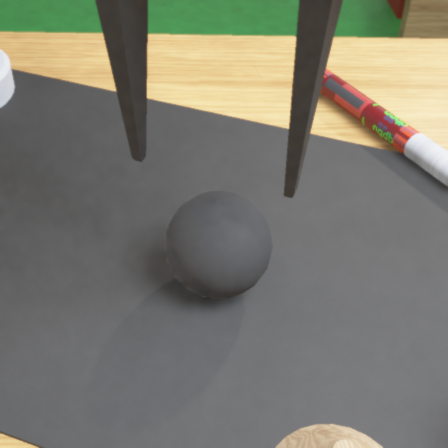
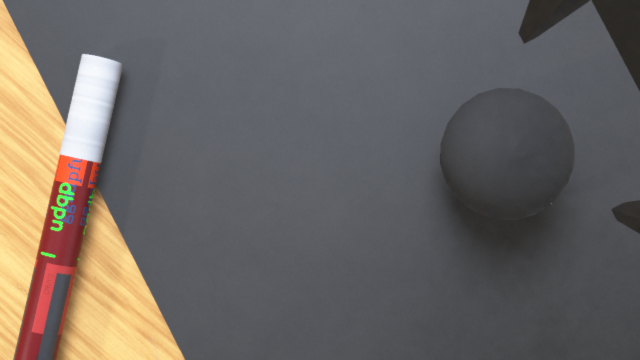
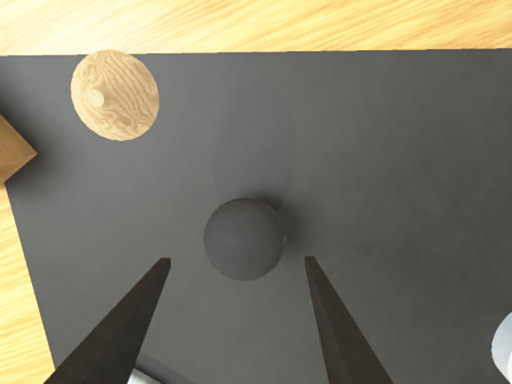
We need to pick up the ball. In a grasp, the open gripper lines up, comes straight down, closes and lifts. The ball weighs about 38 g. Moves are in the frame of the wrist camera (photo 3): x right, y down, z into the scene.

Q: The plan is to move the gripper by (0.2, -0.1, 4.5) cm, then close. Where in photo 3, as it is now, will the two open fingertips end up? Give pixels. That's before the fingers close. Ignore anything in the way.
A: (193, 242) and (295, 241)

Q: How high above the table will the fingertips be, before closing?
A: 3.0 cm

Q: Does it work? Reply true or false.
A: true
